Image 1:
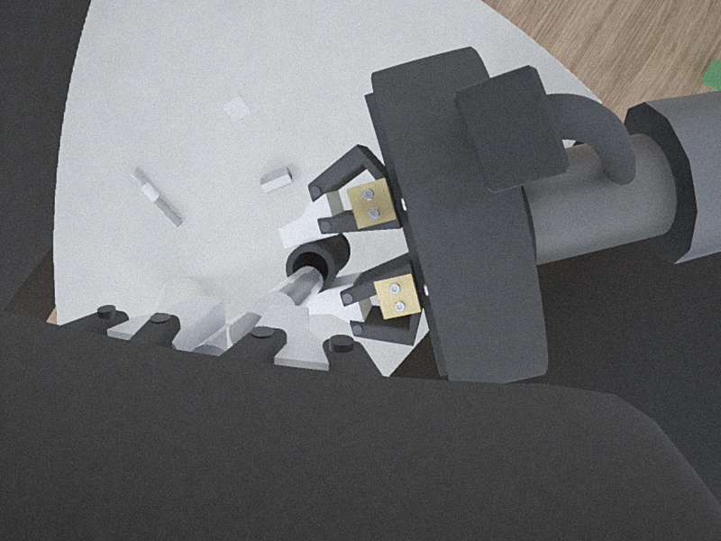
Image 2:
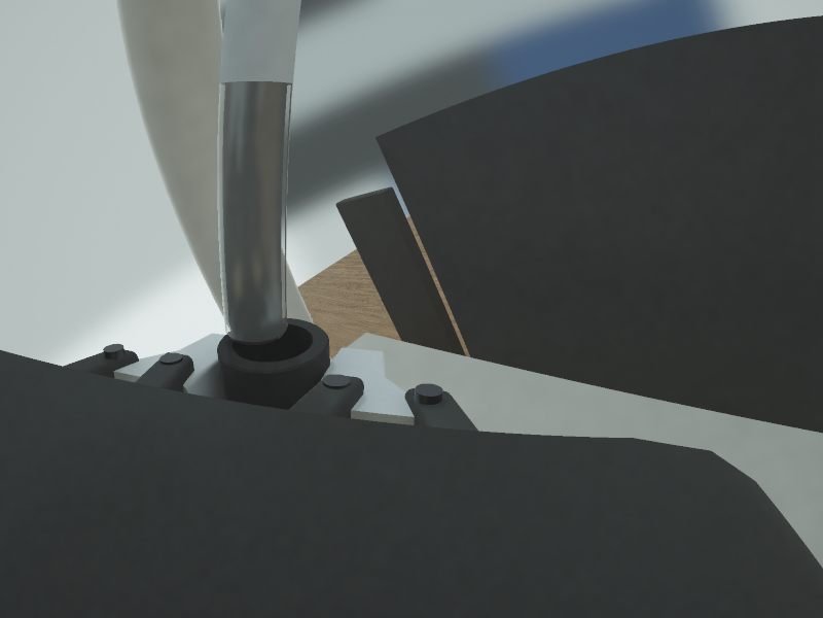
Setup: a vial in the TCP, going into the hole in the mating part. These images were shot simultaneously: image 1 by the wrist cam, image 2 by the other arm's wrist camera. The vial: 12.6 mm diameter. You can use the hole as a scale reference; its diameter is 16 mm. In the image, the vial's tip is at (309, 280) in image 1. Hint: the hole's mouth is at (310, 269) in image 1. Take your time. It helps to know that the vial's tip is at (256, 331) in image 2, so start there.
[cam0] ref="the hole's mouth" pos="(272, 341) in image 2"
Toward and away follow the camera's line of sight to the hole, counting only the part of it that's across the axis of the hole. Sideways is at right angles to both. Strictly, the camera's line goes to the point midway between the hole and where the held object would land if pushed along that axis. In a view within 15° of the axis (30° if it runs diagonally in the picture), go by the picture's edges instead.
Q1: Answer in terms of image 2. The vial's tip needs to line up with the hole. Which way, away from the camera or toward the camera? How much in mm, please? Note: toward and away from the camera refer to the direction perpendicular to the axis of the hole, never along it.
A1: Toward, 3 mm
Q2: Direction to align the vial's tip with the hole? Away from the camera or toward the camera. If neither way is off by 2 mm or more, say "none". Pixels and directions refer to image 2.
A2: Toward
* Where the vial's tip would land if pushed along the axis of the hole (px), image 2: (256, 335)
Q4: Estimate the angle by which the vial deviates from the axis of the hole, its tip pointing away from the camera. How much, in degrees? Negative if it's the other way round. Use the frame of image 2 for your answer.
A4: 2
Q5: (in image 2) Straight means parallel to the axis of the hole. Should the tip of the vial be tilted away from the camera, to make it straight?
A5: No
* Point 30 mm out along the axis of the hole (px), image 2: (262, 184)
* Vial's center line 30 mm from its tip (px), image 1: (290, 297)
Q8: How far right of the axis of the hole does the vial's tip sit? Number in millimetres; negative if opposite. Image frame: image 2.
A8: -3
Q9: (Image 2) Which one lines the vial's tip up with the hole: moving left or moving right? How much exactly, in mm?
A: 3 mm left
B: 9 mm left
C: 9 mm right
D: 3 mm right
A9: D
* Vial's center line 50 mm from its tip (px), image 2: (257, 65)
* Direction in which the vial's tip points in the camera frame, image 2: [-0.10, 0.90, 0.42]
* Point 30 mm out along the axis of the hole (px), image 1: (292, 289)
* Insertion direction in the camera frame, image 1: [0.08, -0.24, 0.97]
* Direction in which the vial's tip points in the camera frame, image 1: [0.09, -0.19, 0.98]
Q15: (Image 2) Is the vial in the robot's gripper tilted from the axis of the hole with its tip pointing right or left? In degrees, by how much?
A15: Left, 3 degrees
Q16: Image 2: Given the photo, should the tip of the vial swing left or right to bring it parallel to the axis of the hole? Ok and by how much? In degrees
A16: Right, 3 degrees
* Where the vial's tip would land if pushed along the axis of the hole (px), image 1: (309, 279)
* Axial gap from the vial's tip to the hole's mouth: 1 mm
